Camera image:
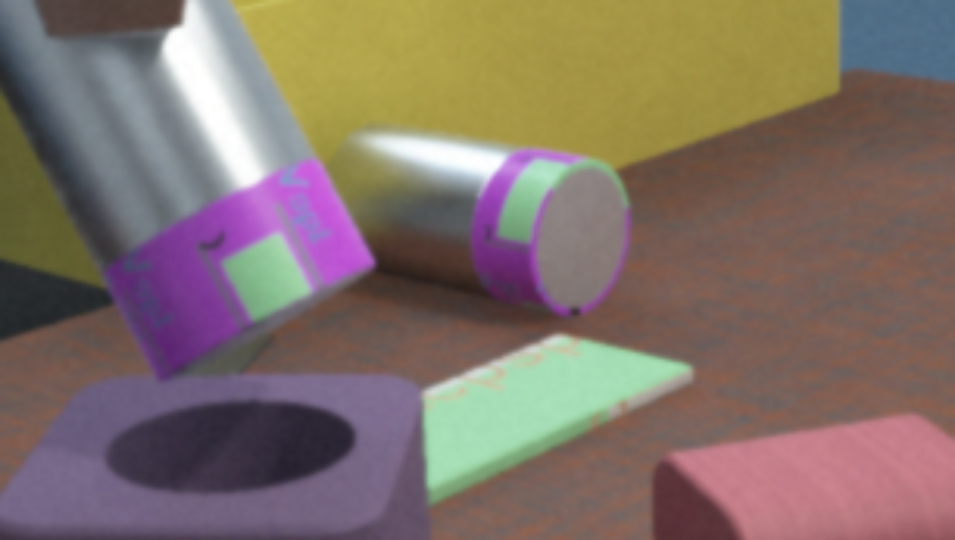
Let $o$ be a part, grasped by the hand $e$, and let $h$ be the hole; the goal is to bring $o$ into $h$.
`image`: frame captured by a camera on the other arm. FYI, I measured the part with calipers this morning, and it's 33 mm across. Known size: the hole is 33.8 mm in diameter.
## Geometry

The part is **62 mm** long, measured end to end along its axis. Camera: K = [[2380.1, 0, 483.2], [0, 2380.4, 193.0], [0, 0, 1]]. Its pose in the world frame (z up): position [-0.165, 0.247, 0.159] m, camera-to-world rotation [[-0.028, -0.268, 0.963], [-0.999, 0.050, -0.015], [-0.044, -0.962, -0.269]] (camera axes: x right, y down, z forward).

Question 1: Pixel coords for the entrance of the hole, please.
(231, 444)
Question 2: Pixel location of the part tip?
(268, 325)
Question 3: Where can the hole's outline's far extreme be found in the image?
(229, 401)
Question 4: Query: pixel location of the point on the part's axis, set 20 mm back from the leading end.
(197, 195)
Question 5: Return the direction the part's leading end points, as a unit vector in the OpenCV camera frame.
[0.48, 0.87, -0.05]
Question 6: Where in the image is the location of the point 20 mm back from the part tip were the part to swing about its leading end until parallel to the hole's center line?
(258, 182)
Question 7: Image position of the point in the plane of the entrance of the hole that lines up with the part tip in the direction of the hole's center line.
(276, 432)
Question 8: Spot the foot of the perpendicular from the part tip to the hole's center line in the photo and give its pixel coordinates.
(222, 336)
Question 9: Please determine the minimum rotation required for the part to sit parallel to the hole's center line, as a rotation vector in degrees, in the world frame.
[26, -18, 0]
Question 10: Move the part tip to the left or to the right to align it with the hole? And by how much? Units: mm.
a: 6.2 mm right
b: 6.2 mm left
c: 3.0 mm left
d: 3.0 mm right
b
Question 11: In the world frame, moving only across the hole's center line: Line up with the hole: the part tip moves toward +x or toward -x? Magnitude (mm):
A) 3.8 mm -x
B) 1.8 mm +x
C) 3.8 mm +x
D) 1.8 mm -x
A
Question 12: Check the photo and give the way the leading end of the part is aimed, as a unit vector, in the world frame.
[-0.30, -0.44, -0.85]
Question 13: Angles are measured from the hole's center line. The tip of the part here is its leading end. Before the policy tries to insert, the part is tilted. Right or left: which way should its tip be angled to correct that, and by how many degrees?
Left, 24 degrees
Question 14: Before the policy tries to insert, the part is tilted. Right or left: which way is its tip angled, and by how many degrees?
Right, 24 degrees
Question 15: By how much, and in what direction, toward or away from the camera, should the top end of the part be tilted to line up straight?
22° toward the camera
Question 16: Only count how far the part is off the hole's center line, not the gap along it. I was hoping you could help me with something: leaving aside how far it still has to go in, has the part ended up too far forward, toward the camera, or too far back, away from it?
back
